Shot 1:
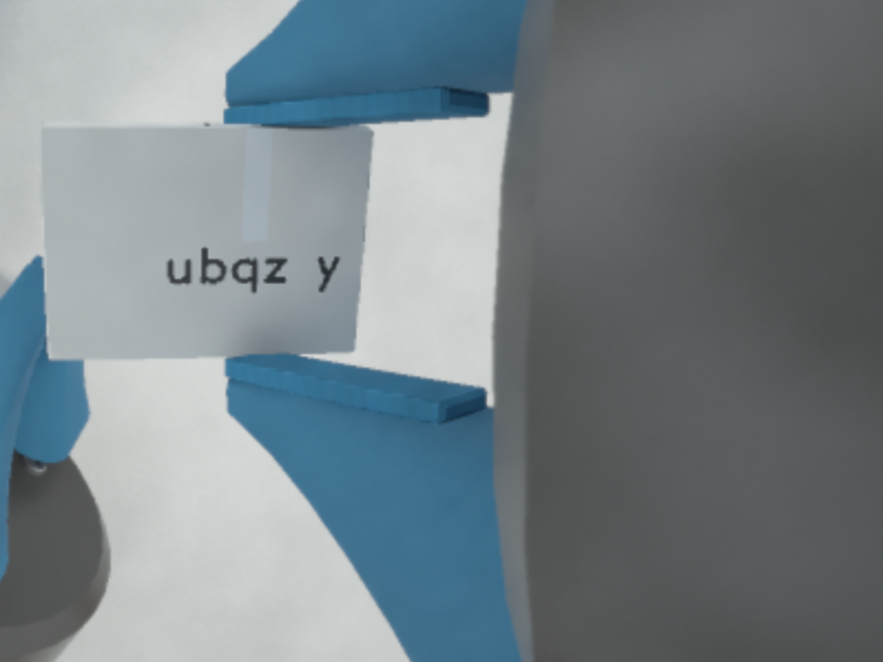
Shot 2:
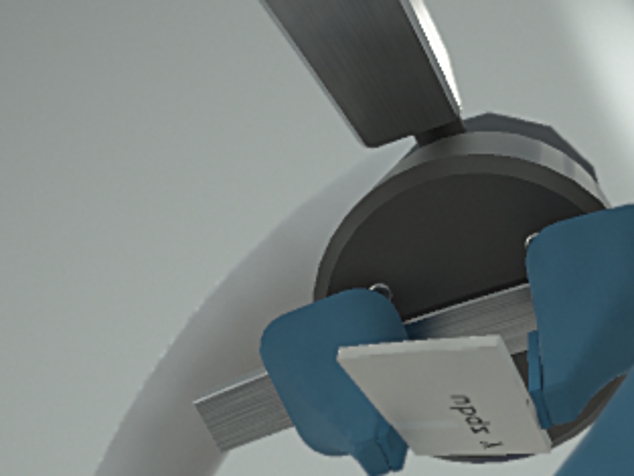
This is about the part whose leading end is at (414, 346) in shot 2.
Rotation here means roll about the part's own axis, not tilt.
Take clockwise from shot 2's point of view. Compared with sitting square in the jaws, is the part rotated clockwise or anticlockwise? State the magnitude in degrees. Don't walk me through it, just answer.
Clockwise, 16.6 degrees
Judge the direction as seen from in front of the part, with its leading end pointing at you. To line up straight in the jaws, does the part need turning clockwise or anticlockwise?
Anticlockwise
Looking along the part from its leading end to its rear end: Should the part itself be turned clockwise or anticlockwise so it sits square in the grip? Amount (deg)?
Anticlockwise, 16.6 degrees
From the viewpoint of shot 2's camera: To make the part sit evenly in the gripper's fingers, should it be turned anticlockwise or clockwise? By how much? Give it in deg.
Anticlockwise, 16.6 degrees
